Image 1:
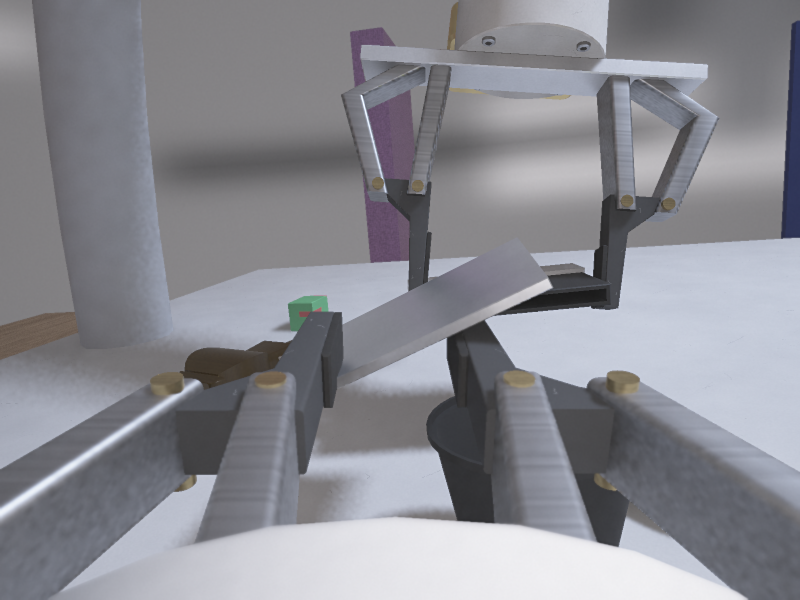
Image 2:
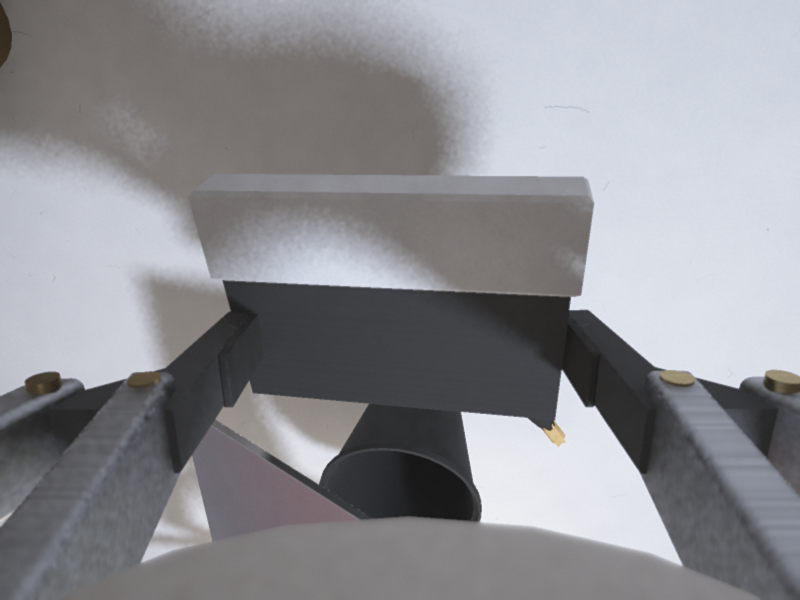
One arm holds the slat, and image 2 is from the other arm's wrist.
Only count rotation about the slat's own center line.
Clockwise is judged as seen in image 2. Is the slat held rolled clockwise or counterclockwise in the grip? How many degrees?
Clockwise, 28°

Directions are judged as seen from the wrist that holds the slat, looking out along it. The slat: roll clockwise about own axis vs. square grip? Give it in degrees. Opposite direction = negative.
-28

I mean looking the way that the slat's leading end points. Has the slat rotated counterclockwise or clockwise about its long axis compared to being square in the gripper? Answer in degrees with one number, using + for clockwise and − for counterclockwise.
-28

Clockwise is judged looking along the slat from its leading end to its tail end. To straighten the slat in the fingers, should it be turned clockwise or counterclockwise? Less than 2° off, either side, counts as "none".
Counterclockwise
